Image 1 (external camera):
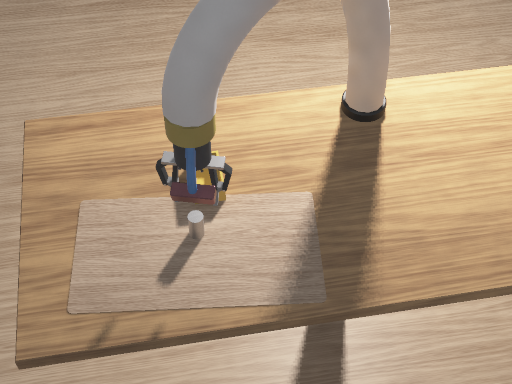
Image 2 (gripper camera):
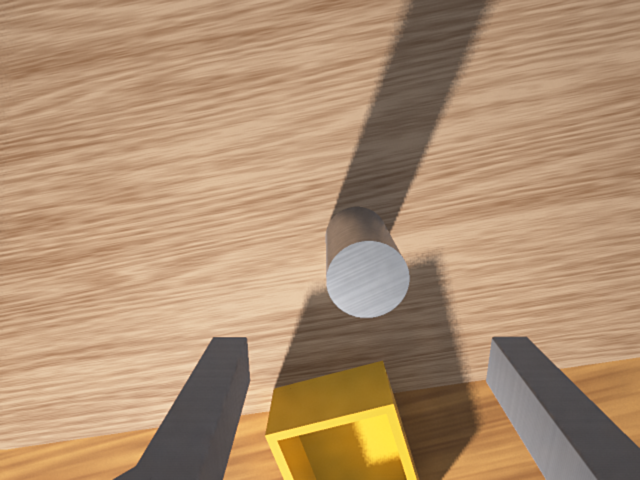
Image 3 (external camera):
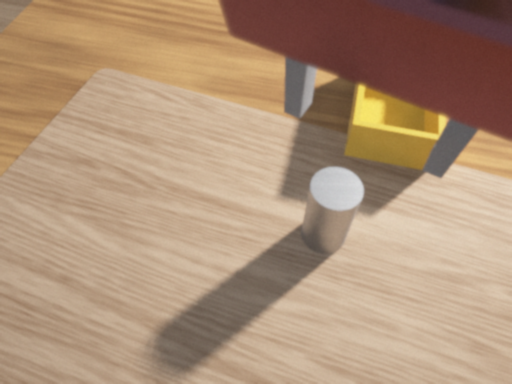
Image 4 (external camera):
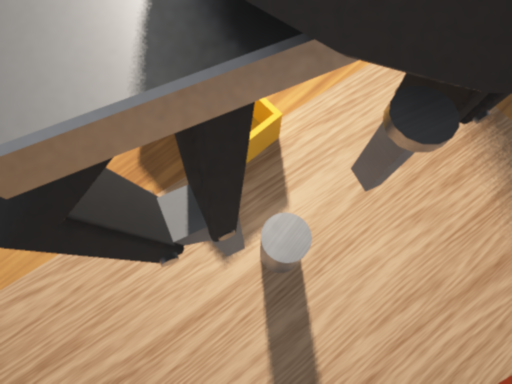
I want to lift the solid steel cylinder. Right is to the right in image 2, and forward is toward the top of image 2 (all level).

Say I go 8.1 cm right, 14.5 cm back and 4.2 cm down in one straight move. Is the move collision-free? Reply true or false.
true
